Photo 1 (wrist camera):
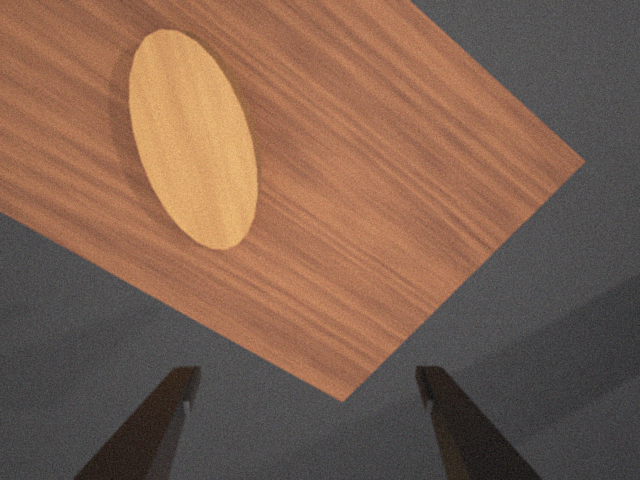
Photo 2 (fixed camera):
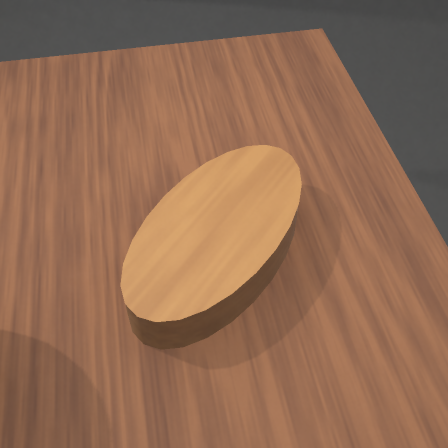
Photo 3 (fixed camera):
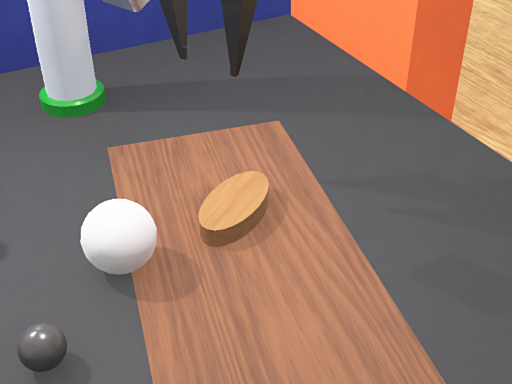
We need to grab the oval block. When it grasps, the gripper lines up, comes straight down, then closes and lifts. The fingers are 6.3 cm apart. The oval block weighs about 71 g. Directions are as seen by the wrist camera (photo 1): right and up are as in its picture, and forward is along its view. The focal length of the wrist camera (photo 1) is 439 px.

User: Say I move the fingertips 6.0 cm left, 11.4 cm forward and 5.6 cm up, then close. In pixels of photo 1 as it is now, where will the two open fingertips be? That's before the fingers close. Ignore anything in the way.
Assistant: [149, 209] and [263, 209]

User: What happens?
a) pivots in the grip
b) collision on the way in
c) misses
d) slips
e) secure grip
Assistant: e

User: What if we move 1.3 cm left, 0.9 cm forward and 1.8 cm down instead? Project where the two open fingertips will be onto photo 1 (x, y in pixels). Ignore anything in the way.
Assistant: [168, 420] and [369, 419]

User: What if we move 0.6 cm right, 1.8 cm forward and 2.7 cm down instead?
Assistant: [233, 436] and [421, 435]
